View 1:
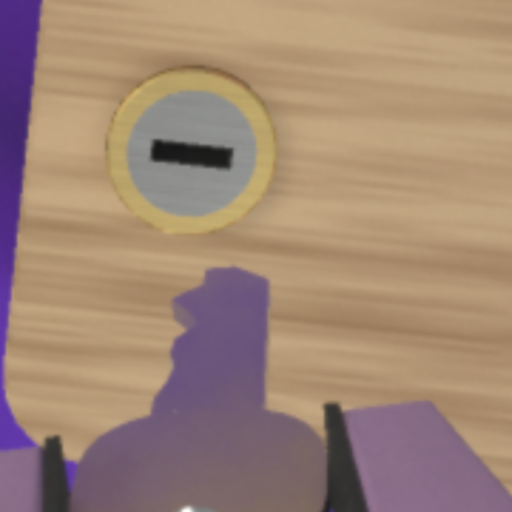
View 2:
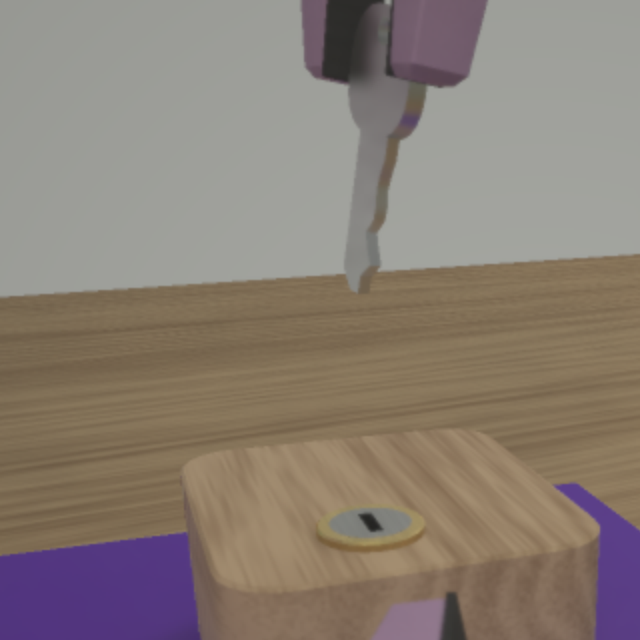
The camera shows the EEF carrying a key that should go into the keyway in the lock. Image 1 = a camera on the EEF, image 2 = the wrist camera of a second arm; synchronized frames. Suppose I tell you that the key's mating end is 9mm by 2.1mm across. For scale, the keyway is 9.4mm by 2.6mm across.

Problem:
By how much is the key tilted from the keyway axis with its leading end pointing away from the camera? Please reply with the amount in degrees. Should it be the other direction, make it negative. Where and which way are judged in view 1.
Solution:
-7
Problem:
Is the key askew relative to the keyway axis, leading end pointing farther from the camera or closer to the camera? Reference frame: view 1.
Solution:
closer
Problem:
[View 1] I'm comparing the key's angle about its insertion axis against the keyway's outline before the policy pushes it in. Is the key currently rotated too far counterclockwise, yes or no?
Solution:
Yes.
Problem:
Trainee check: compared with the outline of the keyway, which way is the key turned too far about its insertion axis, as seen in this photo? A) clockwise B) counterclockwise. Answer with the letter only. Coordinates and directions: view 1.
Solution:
B
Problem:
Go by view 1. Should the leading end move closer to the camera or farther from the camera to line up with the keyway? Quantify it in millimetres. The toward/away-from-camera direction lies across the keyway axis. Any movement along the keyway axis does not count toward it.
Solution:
closer, 0.4 mm
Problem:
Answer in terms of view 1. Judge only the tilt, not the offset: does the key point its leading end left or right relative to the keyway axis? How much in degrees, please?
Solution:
right, 8 degrees
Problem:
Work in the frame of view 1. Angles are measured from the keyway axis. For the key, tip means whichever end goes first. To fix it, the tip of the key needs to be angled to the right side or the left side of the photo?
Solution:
It needs to be angled to the left side.
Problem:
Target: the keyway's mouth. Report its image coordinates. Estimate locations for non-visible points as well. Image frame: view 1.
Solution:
(191, 154)
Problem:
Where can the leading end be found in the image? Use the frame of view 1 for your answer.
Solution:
(221, 277)
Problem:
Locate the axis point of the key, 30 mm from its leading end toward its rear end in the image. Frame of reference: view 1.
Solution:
(203, 463)
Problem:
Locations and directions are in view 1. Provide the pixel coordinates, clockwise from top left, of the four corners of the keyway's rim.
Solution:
(152, 138), (234, 148), (230, 170), (149, 160)
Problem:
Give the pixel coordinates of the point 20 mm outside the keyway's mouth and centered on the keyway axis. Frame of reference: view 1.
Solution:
(201, 205)
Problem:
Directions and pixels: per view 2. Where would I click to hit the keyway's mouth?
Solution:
(370, 522)
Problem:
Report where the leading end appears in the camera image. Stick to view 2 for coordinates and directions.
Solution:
(359, 291)
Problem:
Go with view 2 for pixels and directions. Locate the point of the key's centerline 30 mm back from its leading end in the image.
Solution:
(384, 102)
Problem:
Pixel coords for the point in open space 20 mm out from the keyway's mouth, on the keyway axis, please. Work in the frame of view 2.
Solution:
(365, 416)
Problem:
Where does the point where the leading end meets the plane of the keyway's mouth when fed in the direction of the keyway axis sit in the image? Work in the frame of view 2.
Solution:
(370, 521)
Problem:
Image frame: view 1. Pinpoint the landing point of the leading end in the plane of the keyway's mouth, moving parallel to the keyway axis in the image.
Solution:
(196, 156)
